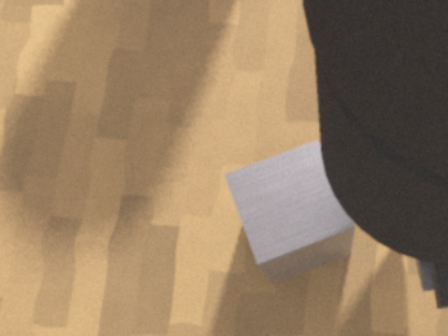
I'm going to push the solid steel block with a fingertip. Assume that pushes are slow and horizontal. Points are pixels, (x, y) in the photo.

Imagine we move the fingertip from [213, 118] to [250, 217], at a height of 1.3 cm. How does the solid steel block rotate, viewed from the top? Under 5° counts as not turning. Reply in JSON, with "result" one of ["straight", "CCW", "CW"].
{"result": "CCW"}
